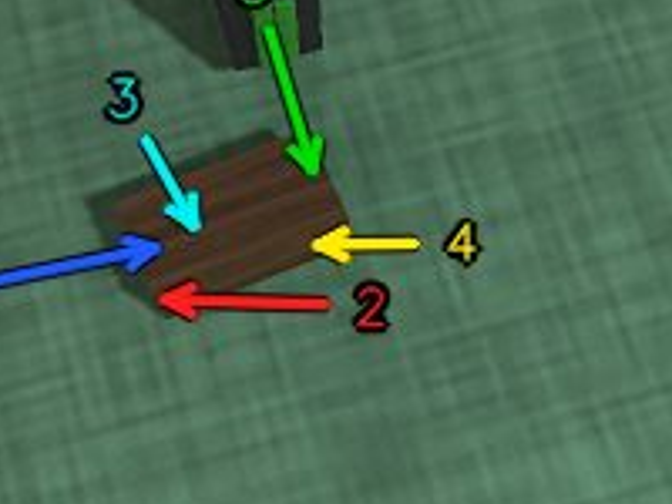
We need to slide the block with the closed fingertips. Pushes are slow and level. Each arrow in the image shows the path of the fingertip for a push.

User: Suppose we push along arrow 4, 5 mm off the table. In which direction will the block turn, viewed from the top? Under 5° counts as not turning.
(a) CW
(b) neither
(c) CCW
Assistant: b
